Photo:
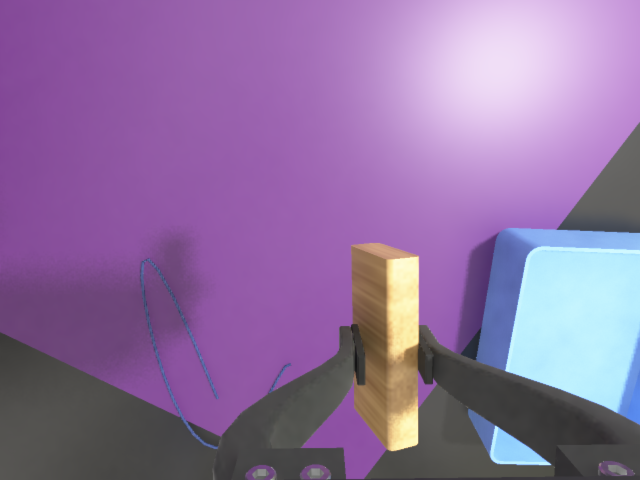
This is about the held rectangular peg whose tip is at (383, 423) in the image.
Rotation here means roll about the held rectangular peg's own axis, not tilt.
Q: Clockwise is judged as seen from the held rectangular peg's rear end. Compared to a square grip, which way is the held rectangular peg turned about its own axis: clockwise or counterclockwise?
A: Counterclockwise
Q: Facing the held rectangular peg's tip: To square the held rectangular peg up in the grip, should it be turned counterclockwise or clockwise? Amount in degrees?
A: Counterclockwise, 18.8 degrees
